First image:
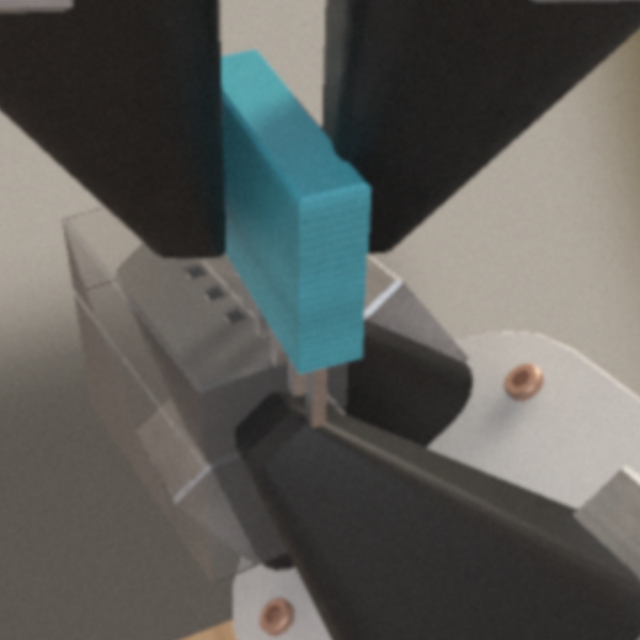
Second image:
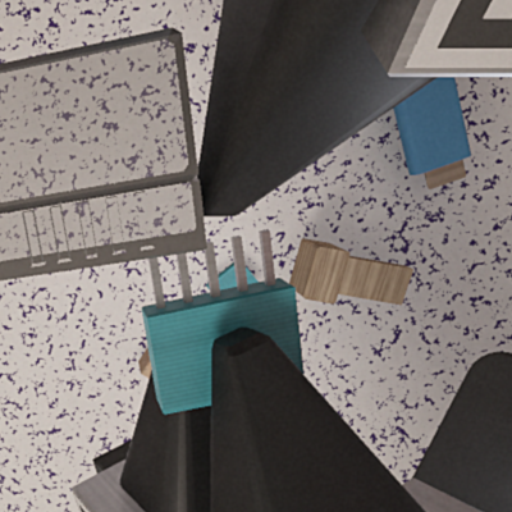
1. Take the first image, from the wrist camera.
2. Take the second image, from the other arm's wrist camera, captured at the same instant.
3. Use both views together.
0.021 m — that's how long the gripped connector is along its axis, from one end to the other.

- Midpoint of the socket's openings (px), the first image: (195, 270)
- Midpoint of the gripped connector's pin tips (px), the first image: (280, 360)
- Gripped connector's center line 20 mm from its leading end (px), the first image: (276, 126)
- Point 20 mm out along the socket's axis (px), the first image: (180, 45)
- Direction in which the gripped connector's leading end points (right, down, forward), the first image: [0.03, 0.71, 0.70]
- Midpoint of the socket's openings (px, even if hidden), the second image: (92, 256)
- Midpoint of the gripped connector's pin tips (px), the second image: (208, 242)
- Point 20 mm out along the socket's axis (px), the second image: (116, 399)
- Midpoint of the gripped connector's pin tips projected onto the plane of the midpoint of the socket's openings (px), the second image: (207, 238)
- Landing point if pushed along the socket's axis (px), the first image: (280, 366)
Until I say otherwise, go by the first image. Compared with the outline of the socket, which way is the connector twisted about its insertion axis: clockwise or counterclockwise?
It's twisted clockwise.
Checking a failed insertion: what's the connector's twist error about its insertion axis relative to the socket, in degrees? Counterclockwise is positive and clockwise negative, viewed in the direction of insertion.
-9°
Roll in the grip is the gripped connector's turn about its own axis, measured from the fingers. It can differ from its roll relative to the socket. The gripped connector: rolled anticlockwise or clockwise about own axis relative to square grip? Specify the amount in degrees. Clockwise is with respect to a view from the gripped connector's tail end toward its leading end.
Anticlockwise, 19°
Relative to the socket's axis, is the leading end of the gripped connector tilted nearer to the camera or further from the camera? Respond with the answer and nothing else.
Further
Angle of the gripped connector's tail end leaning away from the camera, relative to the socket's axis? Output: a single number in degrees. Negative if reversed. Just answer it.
-2
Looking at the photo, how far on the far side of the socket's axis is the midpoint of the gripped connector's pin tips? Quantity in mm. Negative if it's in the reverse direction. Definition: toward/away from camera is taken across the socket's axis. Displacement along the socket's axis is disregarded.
-12.8
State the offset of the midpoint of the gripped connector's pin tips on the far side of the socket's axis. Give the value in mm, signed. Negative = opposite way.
-12.8
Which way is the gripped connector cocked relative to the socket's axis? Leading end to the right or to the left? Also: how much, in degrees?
0°
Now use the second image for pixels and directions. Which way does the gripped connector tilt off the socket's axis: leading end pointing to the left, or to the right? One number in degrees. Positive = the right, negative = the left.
-1
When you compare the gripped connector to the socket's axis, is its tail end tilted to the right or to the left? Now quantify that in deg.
Right, 1°
